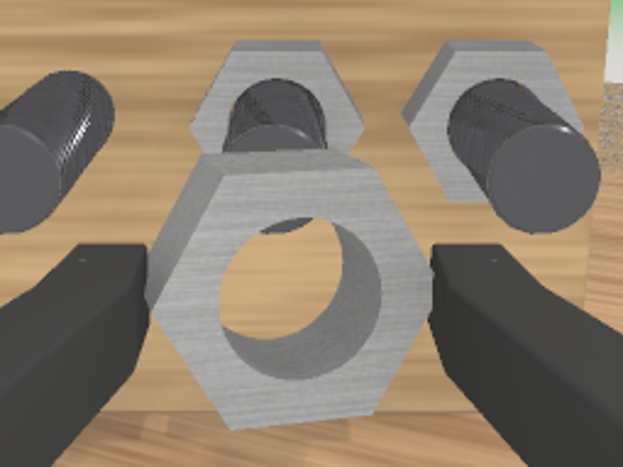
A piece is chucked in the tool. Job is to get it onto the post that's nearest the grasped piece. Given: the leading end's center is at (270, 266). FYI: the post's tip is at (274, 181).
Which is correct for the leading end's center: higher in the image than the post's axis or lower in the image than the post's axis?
Lower
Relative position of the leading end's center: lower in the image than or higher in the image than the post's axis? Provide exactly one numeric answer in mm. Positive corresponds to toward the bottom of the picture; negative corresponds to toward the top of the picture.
2
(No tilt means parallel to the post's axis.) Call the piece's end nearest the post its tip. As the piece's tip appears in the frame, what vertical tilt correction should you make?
Tip tilted up
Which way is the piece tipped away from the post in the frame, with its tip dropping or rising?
dropping
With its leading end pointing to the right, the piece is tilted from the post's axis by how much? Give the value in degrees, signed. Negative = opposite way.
-14
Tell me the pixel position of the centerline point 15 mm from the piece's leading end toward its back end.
(297, 296)
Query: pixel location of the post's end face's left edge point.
(221, 181)
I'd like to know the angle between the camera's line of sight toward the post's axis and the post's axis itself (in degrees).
14°
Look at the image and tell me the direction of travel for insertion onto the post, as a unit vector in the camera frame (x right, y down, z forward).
[0.00, -0.31, 0.95]
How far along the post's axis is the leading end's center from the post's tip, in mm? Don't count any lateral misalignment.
Hard to tell from nearly end-on: about 34 to 53 mm. A look from the side would help.
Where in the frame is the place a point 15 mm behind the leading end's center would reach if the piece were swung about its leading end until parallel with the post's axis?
(268, 305)
